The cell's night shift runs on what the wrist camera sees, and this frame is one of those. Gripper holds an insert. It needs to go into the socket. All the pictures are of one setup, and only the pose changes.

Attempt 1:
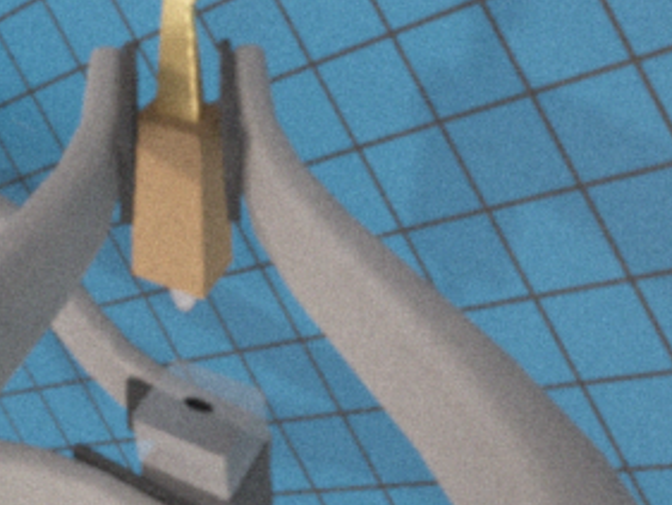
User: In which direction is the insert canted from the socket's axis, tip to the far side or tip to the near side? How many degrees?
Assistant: 0°
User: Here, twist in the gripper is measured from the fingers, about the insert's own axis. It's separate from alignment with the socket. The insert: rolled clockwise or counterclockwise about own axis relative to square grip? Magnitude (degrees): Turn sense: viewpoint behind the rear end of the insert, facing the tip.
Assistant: Clockwise, 29°
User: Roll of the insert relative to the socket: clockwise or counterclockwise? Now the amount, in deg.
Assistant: Counterclockwise, 2°
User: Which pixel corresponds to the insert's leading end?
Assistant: x=183, y=308

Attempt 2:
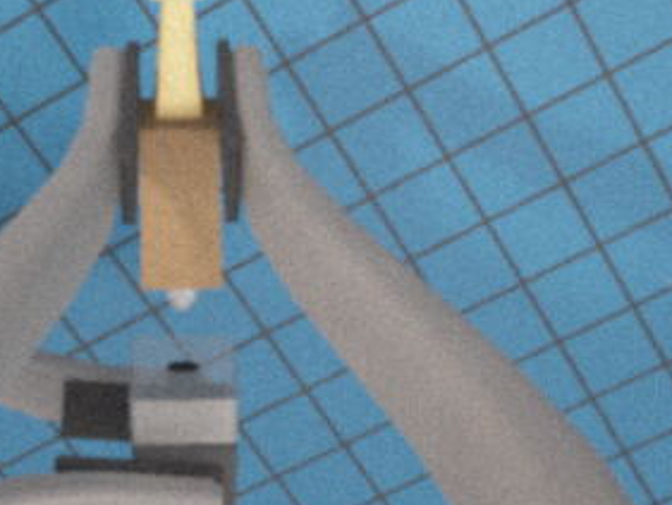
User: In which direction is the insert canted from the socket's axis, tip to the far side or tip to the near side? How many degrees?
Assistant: 0°
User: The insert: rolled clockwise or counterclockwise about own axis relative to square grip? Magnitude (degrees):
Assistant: 0°
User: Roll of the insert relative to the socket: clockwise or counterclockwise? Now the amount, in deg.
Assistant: 0°
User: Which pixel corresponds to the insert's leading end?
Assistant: x=182, y=308

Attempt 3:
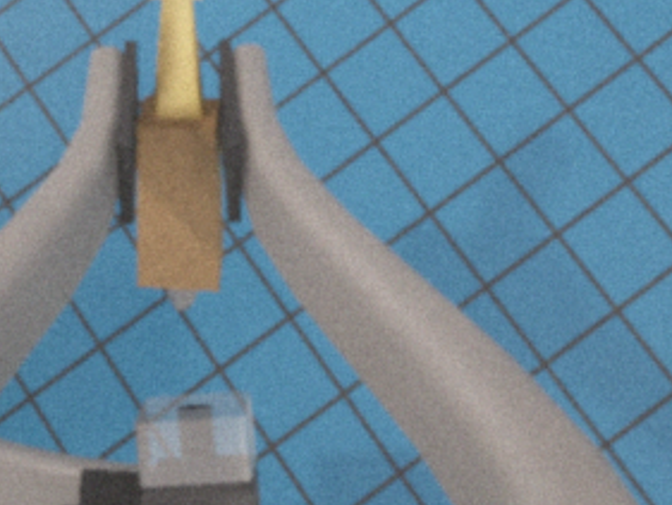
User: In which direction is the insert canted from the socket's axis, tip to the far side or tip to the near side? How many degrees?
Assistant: Far side, 31°
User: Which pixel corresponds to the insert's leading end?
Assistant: x=182, y=308

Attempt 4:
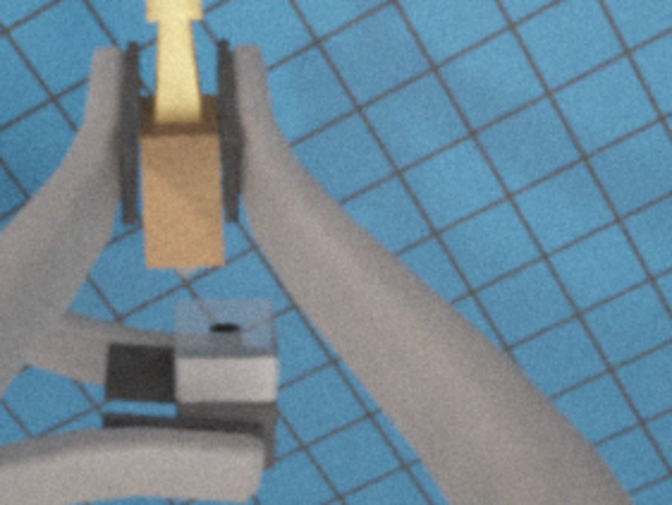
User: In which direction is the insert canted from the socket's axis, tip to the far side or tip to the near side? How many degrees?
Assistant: Far side, 12°
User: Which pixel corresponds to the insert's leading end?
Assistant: x=186, y=274

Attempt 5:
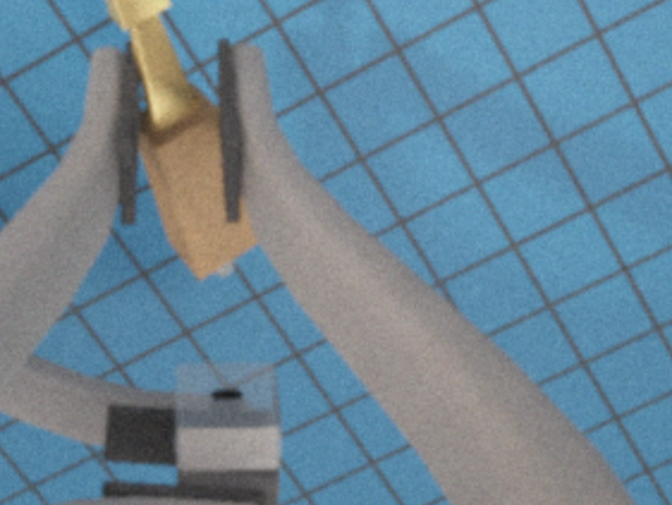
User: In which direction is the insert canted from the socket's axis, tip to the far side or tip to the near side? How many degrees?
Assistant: Far side, 11°
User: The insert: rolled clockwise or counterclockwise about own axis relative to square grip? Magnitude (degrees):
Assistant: Counterclockwise, 29°
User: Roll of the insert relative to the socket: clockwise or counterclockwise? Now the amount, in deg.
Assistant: Counterclockwise, 28°
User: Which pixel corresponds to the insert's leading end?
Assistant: x=227, y=273

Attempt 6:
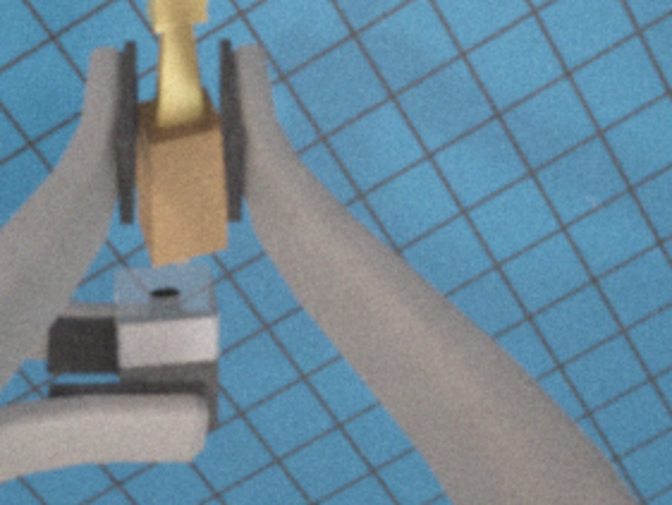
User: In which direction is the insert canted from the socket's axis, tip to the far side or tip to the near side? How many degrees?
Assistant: Far side, 15°
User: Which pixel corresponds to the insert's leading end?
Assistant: x=182, y=263

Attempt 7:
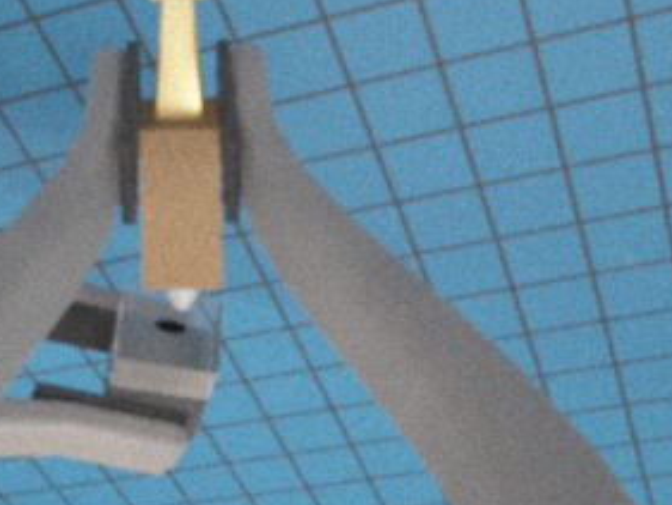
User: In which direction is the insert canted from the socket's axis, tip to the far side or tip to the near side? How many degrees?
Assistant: Near side, 15°
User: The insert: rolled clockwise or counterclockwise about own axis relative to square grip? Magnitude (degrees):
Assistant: 0°
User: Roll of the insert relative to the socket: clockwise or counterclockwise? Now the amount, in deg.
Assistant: Counterclockwise, 3°
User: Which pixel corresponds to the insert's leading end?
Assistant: x=182, y=308
